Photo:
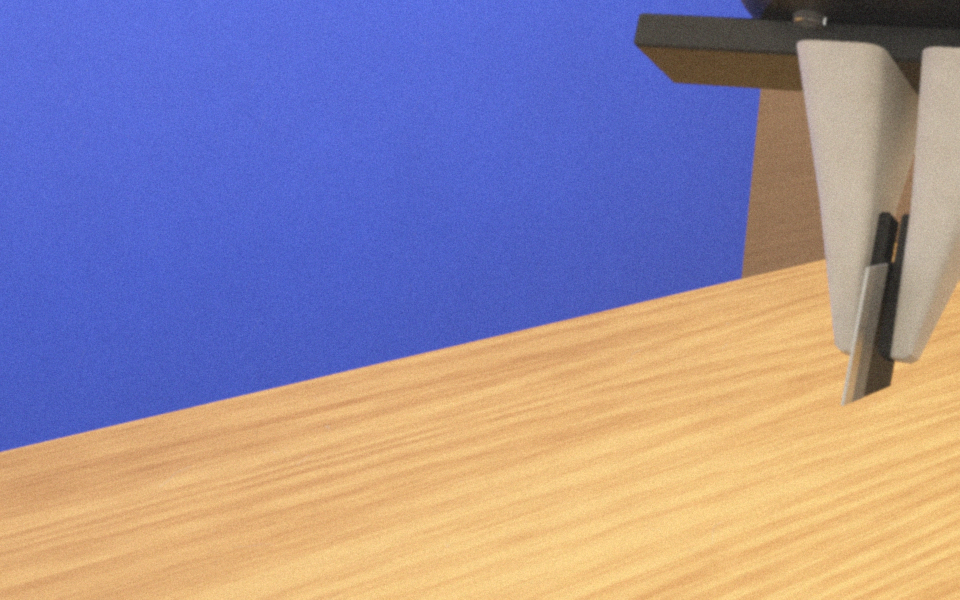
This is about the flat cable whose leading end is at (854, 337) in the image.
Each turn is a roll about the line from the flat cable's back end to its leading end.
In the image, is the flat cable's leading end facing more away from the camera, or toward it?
Toward
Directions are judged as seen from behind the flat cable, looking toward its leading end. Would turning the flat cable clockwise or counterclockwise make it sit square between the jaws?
Clockwise
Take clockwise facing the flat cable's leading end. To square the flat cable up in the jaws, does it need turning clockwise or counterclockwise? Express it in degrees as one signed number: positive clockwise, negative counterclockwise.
-5
